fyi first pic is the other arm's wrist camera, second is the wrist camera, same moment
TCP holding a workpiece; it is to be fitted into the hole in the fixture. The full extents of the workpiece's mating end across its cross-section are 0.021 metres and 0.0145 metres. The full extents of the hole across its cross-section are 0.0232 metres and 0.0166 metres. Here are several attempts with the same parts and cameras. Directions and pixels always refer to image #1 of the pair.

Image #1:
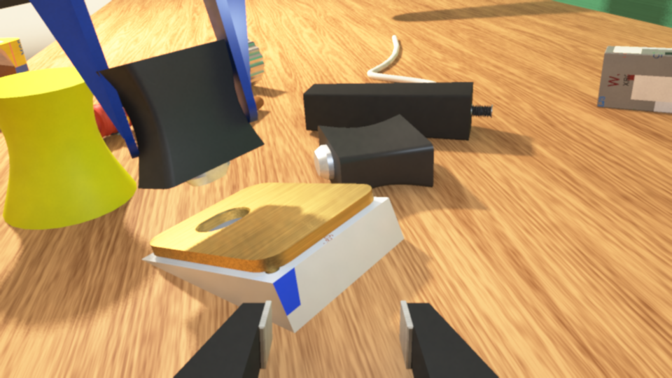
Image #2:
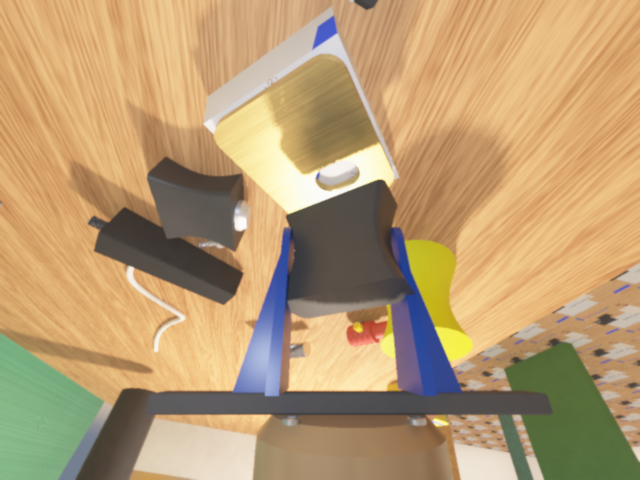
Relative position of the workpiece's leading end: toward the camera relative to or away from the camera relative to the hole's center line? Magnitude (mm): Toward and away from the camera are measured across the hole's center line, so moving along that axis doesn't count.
0 mm
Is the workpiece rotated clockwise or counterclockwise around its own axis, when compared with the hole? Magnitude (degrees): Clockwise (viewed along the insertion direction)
0 deg
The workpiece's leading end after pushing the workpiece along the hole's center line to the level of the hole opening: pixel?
(222, 219)
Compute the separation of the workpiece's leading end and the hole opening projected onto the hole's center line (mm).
18

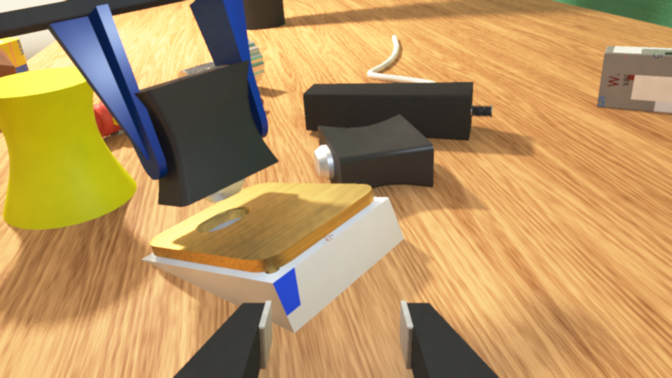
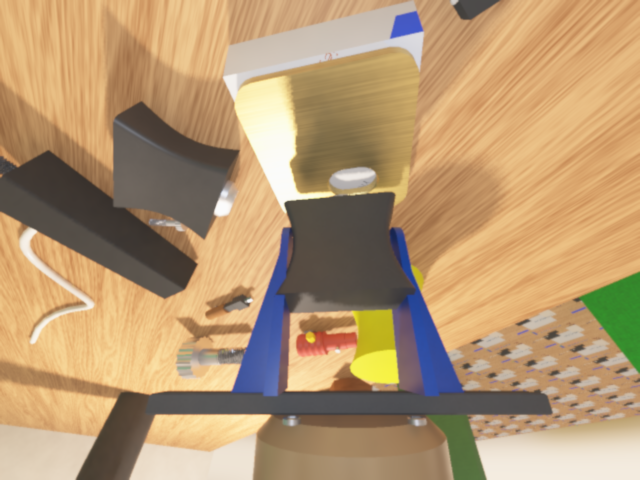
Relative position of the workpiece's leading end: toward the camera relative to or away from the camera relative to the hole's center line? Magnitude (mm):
8 mm away
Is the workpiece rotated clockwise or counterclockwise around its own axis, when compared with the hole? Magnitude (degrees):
4 deg clockwise
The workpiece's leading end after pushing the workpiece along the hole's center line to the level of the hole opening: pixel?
(230, 211)
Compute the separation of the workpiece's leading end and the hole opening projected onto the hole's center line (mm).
7

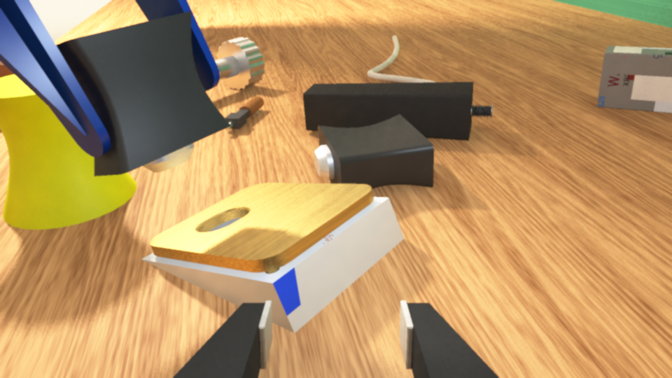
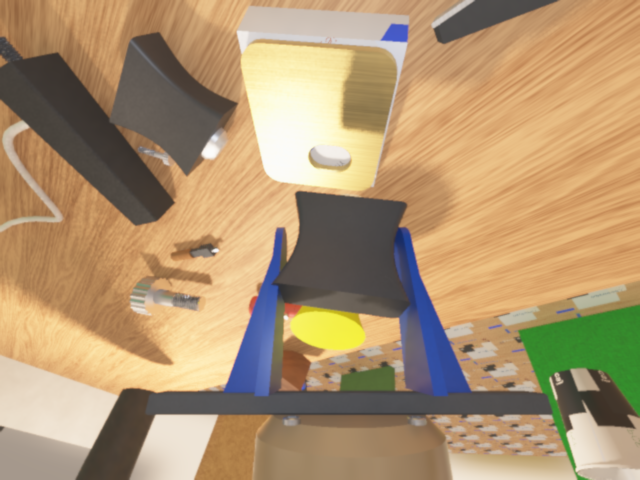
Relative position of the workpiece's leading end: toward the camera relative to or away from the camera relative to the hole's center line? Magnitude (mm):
8 mm toward
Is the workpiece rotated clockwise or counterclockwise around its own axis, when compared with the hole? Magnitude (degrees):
0 deg
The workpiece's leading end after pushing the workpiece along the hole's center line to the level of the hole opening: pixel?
(196, 234)
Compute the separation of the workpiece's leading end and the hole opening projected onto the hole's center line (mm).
29
